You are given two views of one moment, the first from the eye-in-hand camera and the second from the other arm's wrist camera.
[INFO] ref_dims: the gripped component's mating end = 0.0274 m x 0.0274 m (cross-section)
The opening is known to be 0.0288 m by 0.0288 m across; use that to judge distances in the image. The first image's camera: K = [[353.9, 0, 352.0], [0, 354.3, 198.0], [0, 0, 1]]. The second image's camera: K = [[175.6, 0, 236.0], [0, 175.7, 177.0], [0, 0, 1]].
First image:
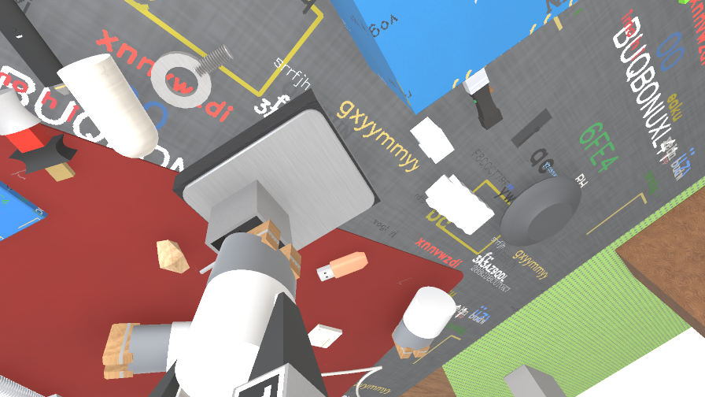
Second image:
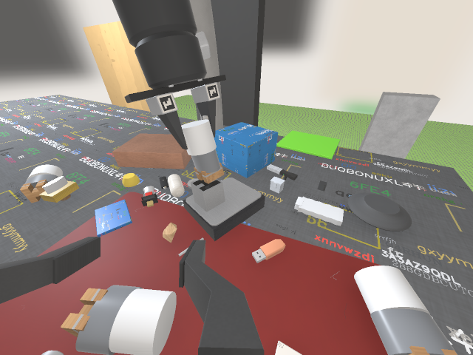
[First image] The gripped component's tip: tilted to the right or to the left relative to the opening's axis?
right

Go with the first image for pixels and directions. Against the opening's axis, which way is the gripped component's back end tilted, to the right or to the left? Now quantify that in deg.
9° left

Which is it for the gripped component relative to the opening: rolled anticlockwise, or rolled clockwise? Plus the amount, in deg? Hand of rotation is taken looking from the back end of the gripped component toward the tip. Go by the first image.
0°

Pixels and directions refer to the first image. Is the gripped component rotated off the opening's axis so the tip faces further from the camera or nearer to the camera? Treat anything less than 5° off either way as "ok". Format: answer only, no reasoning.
ok

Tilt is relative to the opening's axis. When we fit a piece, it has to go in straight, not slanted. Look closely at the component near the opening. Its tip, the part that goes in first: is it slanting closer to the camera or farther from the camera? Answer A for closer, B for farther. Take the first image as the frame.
B

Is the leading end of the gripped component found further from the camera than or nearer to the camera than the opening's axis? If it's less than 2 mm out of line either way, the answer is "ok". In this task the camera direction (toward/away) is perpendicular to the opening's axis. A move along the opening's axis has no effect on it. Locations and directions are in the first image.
nearer

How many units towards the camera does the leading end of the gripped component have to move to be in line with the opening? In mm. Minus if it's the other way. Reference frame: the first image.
-4

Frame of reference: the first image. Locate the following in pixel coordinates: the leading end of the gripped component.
(264, 248)

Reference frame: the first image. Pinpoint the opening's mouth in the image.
(250, 246)

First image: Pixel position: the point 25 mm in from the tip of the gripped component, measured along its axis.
(257, 281)

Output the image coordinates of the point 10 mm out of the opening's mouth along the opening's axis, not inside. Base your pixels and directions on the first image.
(250, 259)

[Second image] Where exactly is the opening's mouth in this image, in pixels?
(206, 182)

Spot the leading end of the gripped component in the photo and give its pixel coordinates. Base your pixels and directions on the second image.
(210, 177)

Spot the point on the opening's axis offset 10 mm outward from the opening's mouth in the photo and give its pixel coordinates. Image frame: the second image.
(205, 176)

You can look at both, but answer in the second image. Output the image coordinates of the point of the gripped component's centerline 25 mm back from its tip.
(205, 160)

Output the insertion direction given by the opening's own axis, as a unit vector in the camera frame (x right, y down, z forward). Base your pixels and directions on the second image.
[0.06, 0.86, 0.51]

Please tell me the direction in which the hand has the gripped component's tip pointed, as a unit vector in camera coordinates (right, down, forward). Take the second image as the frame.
[0.22, 0.86, 0.46]

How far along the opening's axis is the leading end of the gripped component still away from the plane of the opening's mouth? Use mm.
6 mm

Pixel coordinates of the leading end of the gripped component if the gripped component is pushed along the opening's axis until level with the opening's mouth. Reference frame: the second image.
(211, 181)

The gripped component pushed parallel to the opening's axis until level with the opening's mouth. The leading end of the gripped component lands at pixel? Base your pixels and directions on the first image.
(264, 240)
